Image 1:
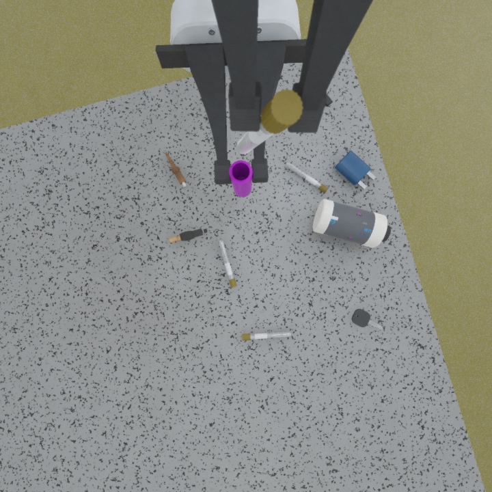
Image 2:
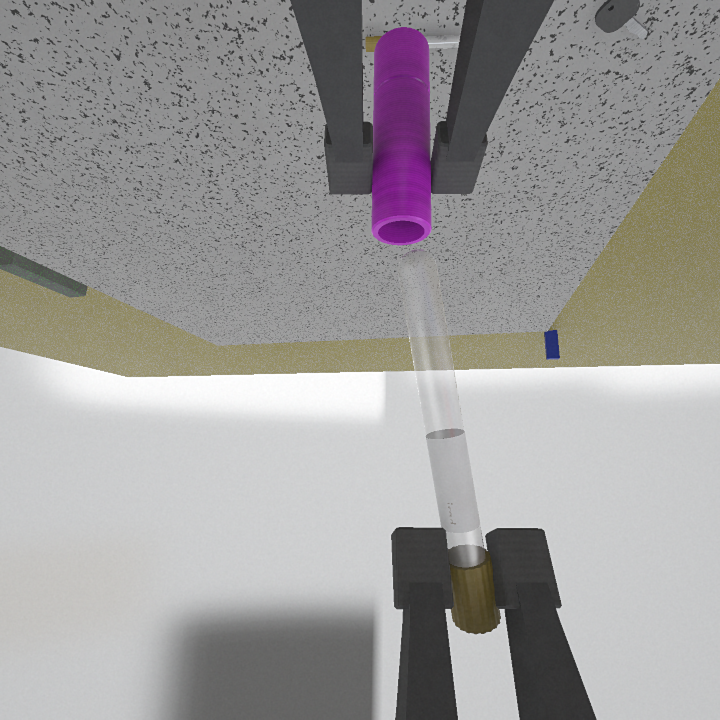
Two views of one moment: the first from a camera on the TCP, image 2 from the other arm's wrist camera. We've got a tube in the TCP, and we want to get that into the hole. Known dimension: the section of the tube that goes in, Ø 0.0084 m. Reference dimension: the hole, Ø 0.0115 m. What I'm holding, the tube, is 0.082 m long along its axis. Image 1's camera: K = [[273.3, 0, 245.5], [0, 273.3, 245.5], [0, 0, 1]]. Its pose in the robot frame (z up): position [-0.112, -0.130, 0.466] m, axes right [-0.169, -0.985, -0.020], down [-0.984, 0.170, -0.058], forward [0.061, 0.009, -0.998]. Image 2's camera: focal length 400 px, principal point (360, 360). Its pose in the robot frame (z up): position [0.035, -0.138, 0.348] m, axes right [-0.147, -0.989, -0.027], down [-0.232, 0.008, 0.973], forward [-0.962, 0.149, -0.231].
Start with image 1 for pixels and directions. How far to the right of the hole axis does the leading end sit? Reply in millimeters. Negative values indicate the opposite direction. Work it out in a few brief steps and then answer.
Leading end at (242, 147), hole at (240, 171)
Gap along the axis ≈ 10.2 mm
Pushed straight in, it lands at (242, 153)
Its miss has a component of 3.6 px to the right
Scale that way ≈ 1.56 px/mm
Offset = 3.6 / 1.56 = 2.3 mm
Answer: 2.3

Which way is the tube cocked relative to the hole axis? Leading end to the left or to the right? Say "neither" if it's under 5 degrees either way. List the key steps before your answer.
Leading end at (242, 147)
50 mm back along its center line: (262, 129)
If it were straight, that would be at (239, 105)
The difference has a component of 21.0 px to the right
At about 2.37 px/mm, that's 21.0 / 2.37 = 8.9 mm
Its rear end leans asin(8.9 / 50) = 10° that way, so its leading end points to the left
Answer: left

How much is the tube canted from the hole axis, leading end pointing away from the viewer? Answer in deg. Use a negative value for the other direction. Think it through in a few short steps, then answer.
Leading end at (242, 147)
50 mm back along its center line: (262, 129)
If it were straight, that would be at (239, 105)
The difference has a component of 24.0 px toward the viewer
At about 2.37 px/mm, that's 24.0 / 2.37 = 10.1 mm
Its rear end leans asin(10.1 / 50) = 12° that way, so its leading end points away from the viewer
Answer: 12

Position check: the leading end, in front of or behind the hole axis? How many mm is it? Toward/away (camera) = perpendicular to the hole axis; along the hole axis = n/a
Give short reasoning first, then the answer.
Image 1: leading end at (242, 147), hole at (240, 171)
Image 2: leading end at (414, 250), hole at (401, 232)
Let g be the gap along the axis, d the offset away from image 1's camera, and s the offset to the right in image 1
s ≈ 2.3 mm
In image 1 it looks 13.7 mm out along the axis: 0.26 g + 0.97 d - 0.02 s = 13.7
In image 2 it looks 3.8 mm out along the axis: 0.89 g - 0.46 d + 0.02 s = 3.8
Solving: g = 10.1 mm, d = 11.5 mm
Answer: behind, 11.5 mm
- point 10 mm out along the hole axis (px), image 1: (240, 167)
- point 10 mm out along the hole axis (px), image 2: (401, 270)
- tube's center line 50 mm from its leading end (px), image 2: (452, 477)
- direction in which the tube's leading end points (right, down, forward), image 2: [-0.17, -0.98, -0.02]
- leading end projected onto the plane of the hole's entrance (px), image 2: (413, 207)

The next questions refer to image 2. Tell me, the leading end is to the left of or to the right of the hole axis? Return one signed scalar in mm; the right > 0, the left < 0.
2.9

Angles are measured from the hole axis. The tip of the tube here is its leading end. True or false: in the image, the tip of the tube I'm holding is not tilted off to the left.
False

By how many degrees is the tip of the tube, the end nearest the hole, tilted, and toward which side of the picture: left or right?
10° to the left
